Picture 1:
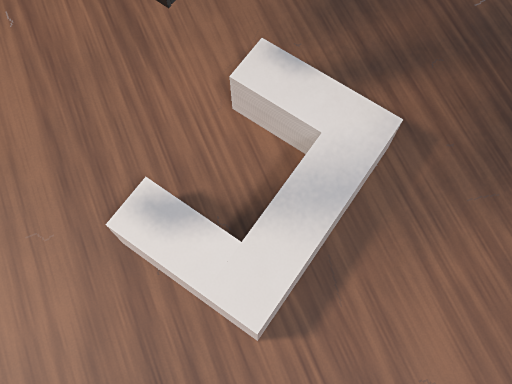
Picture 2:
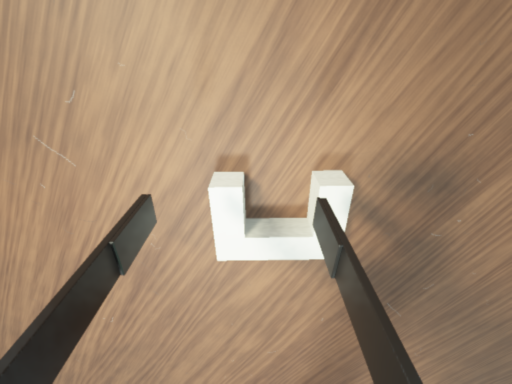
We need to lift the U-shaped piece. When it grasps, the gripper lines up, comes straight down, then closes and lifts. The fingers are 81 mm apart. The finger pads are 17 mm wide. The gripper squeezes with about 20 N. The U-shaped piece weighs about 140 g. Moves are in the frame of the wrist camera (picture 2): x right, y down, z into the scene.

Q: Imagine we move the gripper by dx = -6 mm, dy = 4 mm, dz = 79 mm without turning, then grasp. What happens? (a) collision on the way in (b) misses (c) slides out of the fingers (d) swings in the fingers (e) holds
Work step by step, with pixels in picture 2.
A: Open fingertips: (187, 207) and (284, 208)
Their height above the table: 20 mm
Way in: clear.
The fingers overlap it by 9 mm from their tips.
Width at the pads: 25 mm
Once gripped, the pads press on it head-on.
Weight: about 140 g
Center of mass: (277, 223), 47 mm horizontally from the middle of where it's gripped
The pads can hold that.
Answer: e
